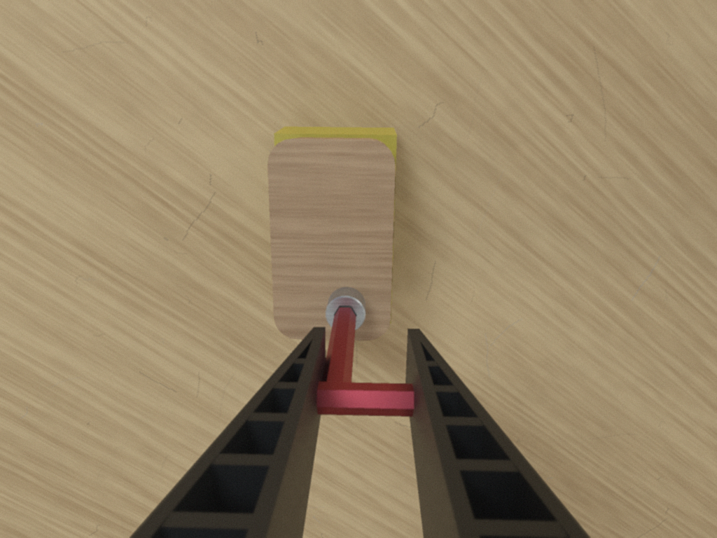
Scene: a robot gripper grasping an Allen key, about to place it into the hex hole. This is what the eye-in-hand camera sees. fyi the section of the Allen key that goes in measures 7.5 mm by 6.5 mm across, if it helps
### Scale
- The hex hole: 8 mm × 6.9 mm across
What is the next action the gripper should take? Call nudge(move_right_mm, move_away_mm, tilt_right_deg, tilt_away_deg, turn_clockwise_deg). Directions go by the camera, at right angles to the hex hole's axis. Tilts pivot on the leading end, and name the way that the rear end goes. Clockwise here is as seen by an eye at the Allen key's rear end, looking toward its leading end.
nudge(0.0, 0.0, 0, 0, 0)
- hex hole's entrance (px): (345, 315)
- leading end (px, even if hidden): (345, 316)
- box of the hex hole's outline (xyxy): [334, 305, 356, 324]
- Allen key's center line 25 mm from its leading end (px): (340, 348)
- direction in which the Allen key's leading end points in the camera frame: [0.02, -0.28, 0.96]
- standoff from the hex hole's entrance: 1 mm
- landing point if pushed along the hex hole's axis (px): (345, 315)
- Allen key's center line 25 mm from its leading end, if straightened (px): (340, 348)
